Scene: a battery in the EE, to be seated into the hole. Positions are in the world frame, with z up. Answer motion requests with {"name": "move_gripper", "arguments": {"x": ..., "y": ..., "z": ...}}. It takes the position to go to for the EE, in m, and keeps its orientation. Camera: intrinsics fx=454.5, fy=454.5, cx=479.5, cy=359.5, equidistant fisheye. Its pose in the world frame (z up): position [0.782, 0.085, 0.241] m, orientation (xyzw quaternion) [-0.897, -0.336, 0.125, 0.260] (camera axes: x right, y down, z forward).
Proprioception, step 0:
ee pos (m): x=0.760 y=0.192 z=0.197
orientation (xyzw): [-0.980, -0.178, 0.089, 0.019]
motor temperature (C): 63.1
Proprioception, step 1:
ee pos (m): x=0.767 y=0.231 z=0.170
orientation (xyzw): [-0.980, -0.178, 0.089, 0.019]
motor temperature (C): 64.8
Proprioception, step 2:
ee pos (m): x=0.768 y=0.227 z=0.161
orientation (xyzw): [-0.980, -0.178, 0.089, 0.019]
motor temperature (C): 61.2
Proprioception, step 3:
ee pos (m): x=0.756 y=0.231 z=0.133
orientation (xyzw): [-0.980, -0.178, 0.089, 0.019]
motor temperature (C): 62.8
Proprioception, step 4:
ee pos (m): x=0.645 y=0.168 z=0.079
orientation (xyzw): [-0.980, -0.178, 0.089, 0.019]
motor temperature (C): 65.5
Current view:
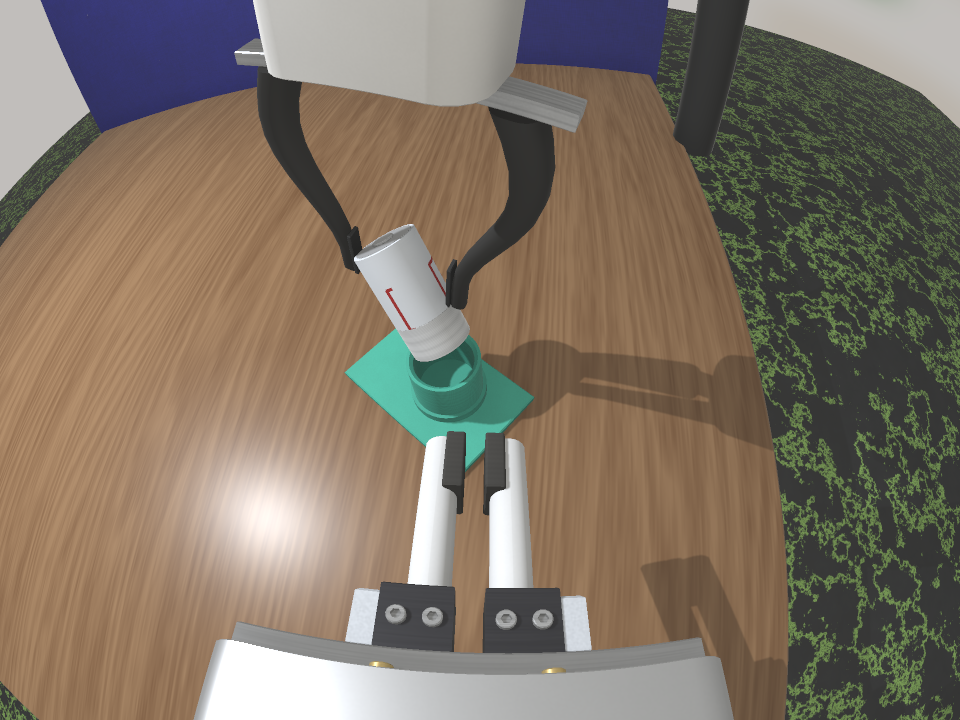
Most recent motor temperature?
65.5 C
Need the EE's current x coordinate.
0.645
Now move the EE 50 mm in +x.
{"name": "move_gripper", "arguments": {"x": 0.695, "y": 0.168, "z": 0.079}}
